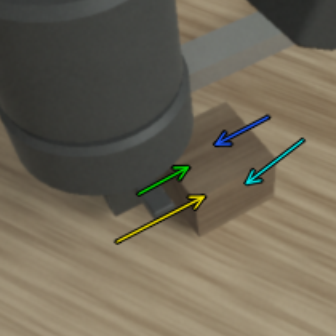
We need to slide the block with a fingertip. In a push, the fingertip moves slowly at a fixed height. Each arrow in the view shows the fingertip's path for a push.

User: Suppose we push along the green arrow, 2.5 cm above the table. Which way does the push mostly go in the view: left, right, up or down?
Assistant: right

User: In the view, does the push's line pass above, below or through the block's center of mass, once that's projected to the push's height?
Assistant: Through it

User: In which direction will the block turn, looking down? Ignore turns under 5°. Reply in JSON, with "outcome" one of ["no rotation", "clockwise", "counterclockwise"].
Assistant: {"outcome": "no rotation"}
